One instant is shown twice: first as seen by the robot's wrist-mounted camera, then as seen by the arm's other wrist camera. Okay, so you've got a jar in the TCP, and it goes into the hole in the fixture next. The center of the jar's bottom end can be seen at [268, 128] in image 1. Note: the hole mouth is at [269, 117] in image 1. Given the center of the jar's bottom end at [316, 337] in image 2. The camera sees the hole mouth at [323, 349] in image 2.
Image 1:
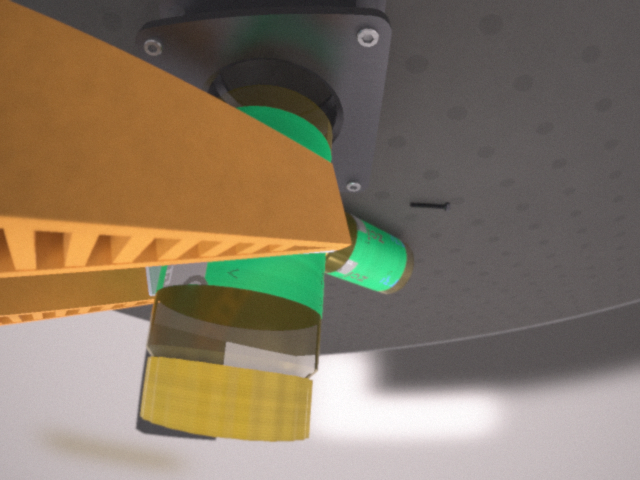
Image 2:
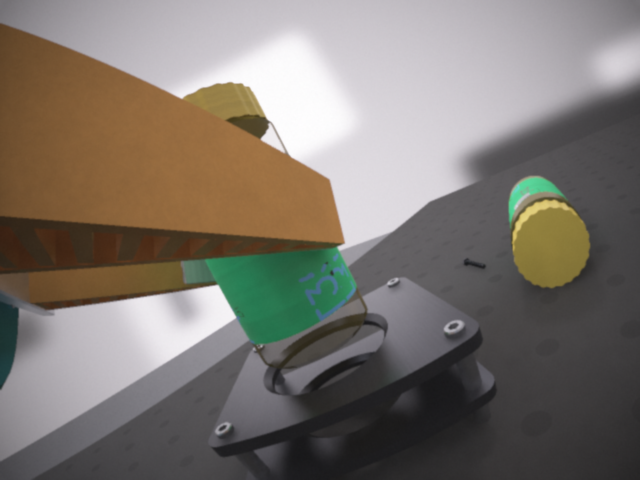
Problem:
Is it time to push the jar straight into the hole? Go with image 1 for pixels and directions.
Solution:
Yes. It's lined up and straight, so slide it straight in.

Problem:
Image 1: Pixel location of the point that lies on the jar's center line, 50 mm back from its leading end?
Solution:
[239, 300]

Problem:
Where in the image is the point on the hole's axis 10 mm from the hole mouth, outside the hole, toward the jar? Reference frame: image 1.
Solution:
[264, 142]

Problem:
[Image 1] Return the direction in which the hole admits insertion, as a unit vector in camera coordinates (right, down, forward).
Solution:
[0.06, -0.90, 0.44]

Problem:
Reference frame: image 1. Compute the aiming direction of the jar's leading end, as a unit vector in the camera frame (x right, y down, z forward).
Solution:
[0.06, -0.90, 0.44]

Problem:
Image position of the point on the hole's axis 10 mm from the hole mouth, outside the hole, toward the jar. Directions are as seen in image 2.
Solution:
[308, 323]

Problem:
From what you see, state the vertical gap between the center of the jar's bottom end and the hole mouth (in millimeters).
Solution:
4.6 mm

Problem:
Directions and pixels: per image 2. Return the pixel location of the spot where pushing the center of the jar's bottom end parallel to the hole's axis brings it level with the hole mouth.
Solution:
[323, 348]

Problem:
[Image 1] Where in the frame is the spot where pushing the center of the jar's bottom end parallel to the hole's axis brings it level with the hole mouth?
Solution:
[271, 117]

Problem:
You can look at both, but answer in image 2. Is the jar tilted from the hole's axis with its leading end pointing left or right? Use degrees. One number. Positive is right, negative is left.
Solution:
0
